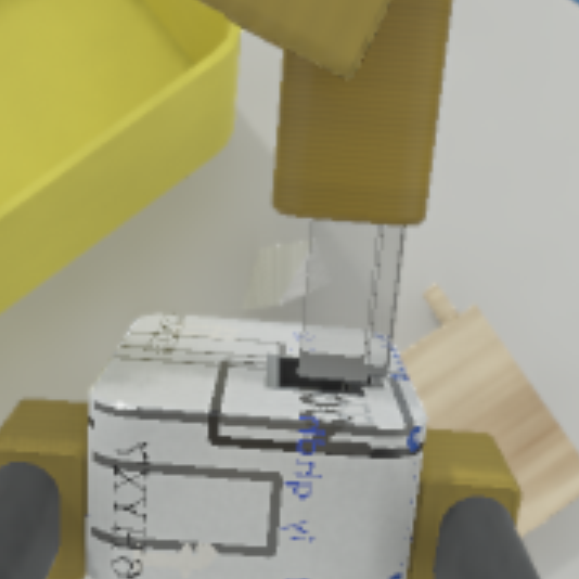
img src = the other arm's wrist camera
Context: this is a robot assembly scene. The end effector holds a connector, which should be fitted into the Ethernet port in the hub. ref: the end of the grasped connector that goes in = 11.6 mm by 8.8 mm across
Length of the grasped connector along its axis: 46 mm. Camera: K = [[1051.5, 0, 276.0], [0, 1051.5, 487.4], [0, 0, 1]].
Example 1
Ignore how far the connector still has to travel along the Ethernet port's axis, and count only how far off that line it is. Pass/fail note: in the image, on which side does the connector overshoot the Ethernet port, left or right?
Right
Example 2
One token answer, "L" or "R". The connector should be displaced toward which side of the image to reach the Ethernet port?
L
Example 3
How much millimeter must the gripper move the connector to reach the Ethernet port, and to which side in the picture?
2 mm to the left
